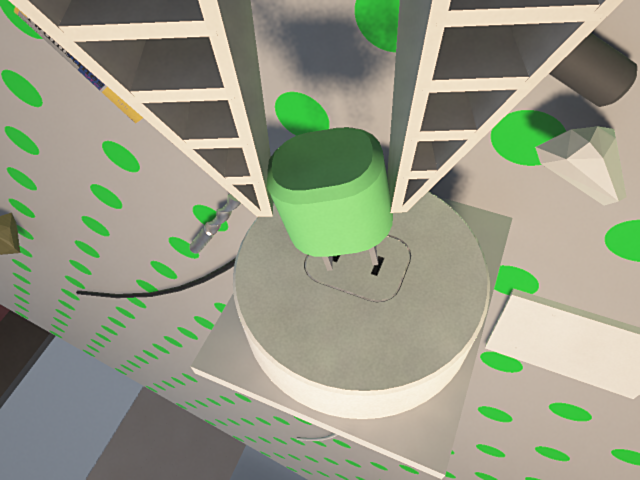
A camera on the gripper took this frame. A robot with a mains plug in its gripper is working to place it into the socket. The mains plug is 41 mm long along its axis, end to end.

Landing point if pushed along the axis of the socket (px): (351, 273)
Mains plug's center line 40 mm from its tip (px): (322, 160)
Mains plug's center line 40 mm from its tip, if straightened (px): (355, 160)
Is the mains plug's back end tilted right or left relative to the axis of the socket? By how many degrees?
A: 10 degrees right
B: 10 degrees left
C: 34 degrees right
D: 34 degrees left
B
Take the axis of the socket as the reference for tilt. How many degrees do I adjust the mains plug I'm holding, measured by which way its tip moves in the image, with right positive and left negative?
-10°
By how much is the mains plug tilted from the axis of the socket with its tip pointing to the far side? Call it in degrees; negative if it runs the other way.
0
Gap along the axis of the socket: 8.2 mm
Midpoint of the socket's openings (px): (357, 259)
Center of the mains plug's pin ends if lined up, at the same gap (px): (358, 243)
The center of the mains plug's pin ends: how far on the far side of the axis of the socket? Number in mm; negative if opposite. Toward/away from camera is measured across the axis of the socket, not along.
-5.2
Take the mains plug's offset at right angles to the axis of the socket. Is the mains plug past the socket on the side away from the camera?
No
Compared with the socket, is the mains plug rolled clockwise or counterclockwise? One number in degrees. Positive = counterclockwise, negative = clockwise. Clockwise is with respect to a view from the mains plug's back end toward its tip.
+24
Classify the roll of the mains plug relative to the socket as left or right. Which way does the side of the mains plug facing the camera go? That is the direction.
Right
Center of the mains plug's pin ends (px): (352, 259)
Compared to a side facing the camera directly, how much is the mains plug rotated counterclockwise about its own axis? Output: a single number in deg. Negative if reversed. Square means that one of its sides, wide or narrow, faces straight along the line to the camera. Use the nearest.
-12
